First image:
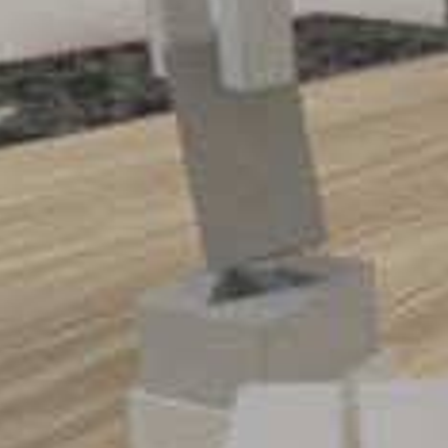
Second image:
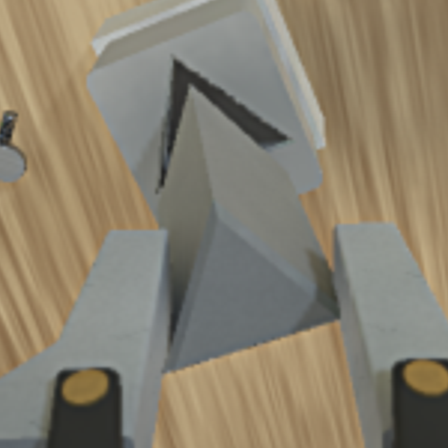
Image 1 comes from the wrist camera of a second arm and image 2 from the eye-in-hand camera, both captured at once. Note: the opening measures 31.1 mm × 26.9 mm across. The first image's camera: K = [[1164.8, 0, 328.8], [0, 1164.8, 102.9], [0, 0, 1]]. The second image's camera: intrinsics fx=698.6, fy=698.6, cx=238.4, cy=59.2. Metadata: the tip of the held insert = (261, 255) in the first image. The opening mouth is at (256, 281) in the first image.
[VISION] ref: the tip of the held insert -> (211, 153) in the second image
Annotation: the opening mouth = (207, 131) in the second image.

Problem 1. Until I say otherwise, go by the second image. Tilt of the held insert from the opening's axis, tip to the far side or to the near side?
far side
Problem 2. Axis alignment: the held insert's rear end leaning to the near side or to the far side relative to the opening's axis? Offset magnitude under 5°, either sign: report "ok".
ok
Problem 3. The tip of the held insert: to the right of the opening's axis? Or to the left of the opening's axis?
right
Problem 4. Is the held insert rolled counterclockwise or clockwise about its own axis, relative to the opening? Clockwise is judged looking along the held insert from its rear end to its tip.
clockwise
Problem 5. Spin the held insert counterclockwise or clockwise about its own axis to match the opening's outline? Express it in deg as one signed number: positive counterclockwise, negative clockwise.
+8
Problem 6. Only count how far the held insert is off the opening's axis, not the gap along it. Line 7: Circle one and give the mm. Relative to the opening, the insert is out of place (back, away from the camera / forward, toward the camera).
Back, away from the camera, 2 mm
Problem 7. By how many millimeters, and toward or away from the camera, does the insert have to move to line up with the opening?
2 mm toward the camera.
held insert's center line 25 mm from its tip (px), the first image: (240, 148)
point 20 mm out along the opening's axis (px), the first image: (247, 196)
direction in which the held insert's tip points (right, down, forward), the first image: [0.19, 0.98, 0.08]
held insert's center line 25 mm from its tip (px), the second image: (224, 211)
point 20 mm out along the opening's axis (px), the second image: (202, 175)
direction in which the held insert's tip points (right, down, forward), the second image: [-0.13, -0.28, 0.95]
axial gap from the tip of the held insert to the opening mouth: 5 mm
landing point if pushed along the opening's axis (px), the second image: (212, 142)
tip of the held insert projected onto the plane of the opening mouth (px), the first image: (264, 277)
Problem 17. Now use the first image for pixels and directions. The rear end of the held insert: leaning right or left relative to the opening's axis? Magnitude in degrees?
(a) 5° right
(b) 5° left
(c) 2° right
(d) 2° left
b
